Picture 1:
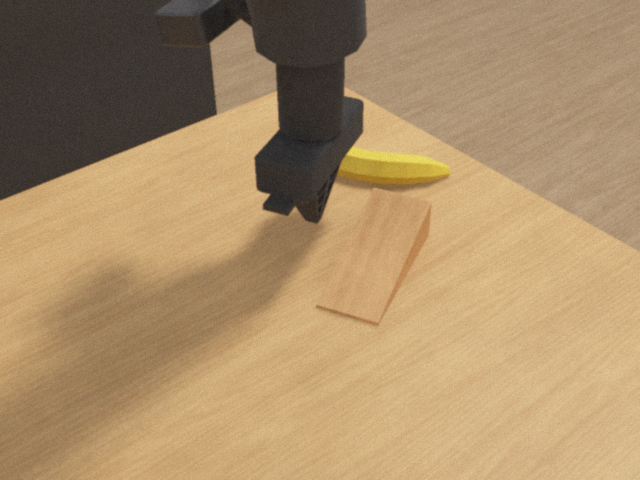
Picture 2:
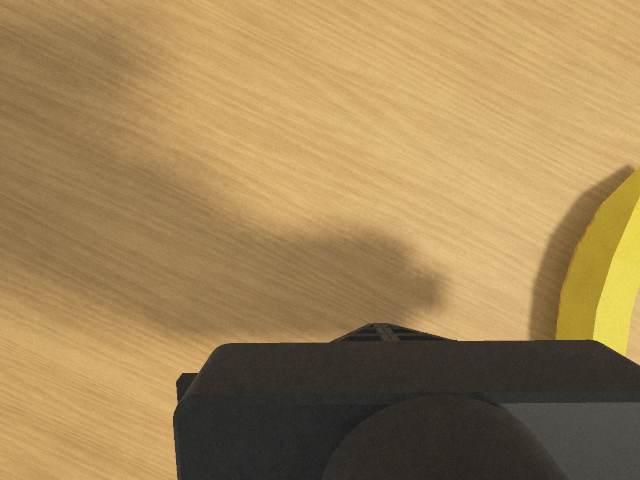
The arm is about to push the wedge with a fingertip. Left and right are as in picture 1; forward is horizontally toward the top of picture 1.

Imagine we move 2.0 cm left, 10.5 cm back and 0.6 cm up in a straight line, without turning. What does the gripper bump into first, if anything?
Nothing
